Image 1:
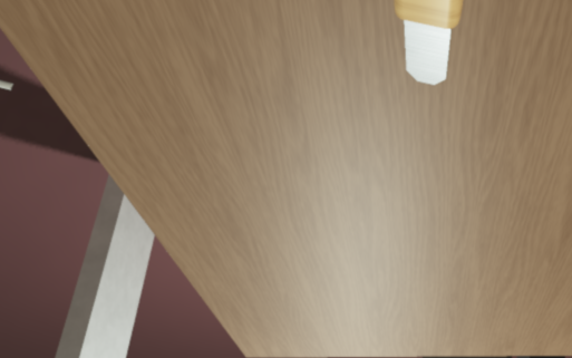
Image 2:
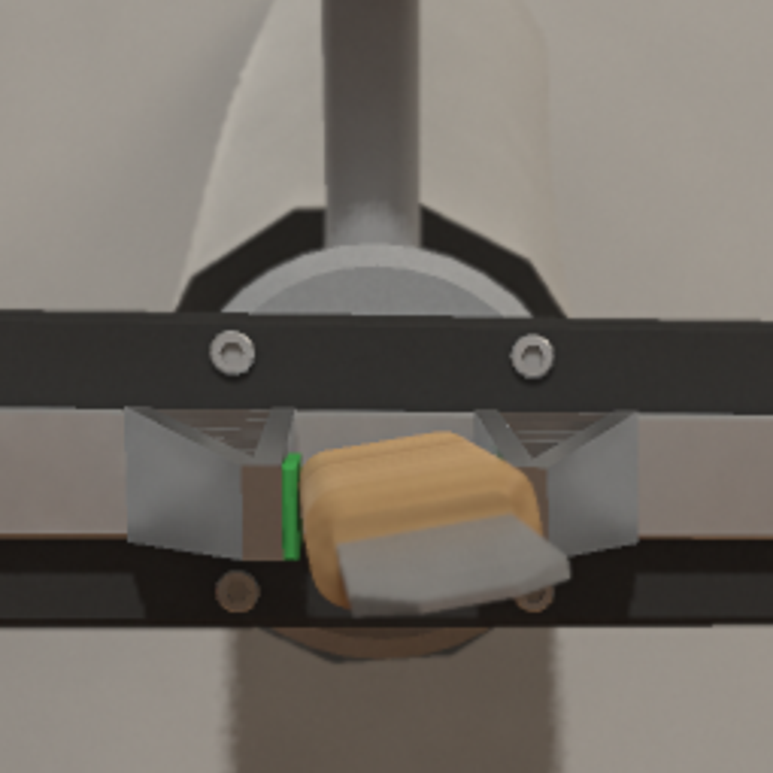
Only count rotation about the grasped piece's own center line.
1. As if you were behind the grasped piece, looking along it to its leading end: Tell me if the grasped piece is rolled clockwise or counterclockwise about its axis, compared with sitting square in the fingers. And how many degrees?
10 degrees clockwise

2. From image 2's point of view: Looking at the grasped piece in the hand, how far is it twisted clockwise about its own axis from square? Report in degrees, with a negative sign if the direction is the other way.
-10

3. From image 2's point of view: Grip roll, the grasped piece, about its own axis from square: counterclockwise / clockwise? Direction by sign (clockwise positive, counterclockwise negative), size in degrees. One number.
-10

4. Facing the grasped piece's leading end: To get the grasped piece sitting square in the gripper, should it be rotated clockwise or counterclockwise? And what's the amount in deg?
10 degrees clockwise
